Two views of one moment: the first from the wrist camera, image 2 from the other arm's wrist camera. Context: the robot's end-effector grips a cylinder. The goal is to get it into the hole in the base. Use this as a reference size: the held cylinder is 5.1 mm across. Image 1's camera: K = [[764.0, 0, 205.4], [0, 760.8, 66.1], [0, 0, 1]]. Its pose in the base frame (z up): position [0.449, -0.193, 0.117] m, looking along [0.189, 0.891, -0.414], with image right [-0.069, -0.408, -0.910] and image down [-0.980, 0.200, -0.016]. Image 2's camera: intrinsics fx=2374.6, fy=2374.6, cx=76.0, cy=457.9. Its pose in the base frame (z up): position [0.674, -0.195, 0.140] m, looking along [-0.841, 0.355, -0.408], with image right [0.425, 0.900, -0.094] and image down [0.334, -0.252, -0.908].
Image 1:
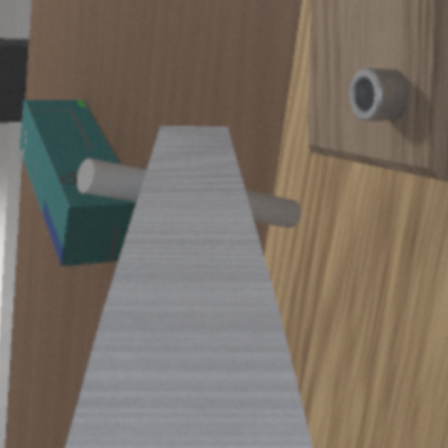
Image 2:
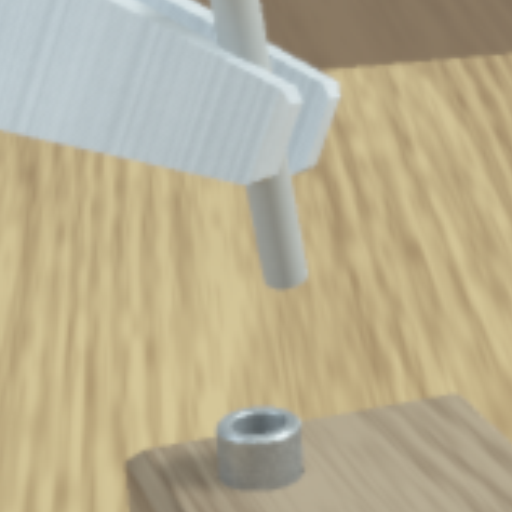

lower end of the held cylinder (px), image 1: [290, 213]
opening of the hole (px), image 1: [363, 94]
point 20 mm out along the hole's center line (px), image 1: [259, 94]
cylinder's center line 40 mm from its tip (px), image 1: [94, 177]
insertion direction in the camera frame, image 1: [0.91, 0.02, 0.41]
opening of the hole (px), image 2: [257, 422]
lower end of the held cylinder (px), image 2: [285, 276]
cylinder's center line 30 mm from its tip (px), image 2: [244, 50]
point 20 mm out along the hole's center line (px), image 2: [245, 245]
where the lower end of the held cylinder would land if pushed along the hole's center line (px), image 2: [289, 337]
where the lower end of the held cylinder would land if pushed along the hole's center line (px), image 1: [326, 211]

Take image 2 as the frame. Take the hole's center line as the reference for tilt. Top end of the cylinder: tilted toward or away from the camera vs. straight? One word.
toward

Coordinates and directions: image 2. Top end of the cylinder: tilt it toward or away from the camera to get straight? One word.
away

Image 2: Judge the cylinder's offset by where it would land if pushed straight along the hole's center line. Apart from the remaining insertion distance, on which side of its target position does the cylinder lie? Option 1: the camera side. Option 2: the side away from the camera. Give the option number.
2

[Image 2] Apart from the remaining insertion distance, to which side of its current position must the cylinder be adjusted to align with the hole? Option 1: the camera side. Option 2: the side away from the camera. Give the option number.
1

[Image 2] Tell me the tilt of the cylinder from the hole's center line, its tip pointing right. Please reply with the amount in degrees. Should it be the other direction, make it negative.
6

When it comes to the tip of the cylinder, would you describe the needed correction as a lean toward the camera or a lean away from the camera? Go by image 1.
Toward
